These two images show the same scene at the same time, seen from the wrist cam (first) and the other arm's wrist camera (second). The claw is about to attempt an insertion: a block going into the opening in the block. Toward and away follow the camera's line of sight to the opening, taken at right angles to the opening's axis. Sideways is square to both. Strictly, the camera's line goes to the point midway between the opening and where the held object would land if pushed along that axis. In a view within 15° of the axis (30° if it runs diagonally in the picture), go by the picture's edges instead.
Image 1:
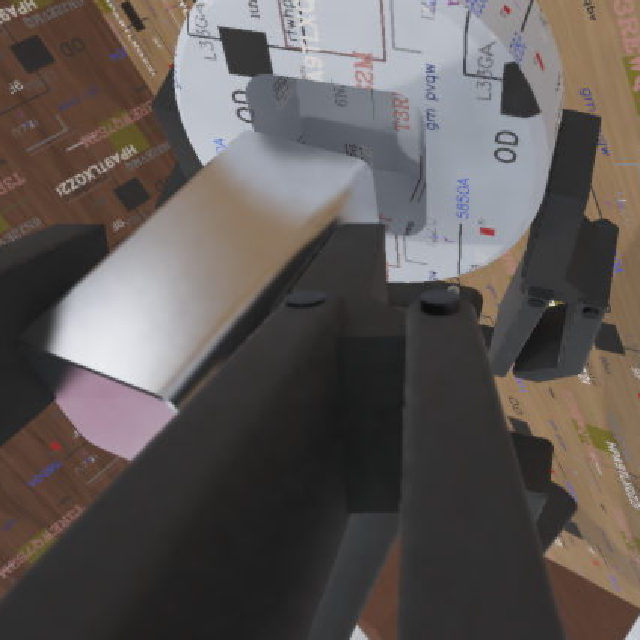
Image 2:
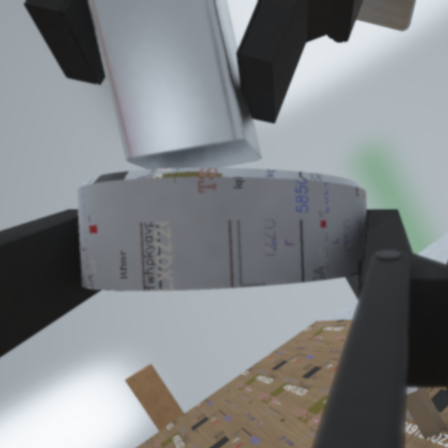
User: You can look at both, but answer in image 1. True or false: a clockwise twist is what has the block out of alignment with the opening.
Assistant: False

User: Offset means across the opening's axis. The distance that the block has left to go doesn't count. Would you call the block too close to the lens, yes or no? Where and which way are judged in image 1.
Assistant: No

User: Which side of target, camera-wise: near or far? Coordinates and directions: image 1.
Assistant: Far.

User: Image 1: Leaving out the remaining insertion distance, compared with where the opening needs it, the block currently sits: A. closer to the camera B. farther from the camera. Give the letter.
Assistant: B

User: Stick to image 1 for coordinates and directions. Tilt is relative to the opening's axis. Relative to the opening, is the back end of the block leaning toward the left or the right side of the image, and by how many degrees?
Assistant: Toward the left side, 9 degrees
